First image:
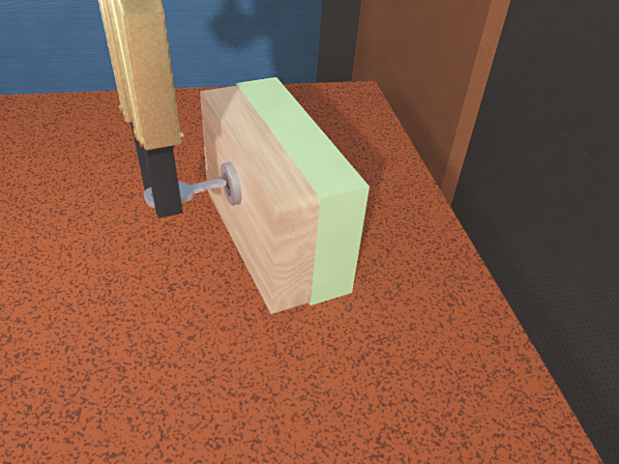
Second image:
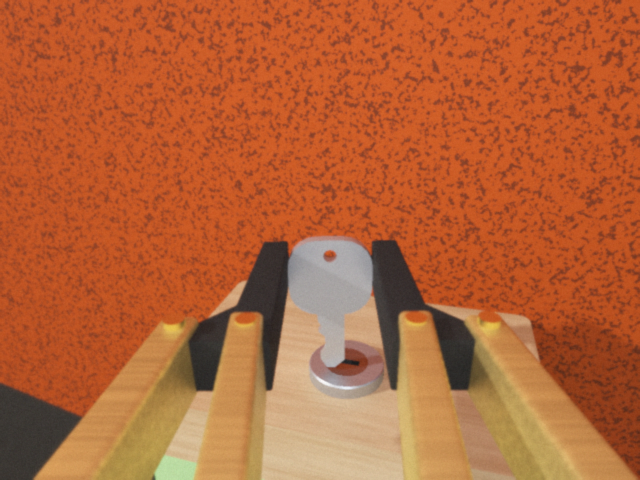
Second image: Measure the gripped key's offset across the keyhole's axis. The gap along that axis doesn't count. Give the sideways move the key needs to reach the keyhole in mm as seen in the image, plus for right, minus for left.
+5.2 mm
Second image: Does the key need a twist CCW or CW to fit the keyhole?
It needs a 15° twist CW.
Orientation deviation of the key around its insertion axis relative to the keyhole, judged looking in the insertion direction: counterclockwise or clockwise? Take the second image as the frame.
counterclockwise
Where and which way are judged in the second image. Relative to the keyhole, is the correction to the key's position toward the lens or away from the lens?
Away from the lens
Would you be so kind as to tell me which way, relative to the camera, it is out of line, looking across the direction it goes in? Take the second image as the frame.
Toward the camera
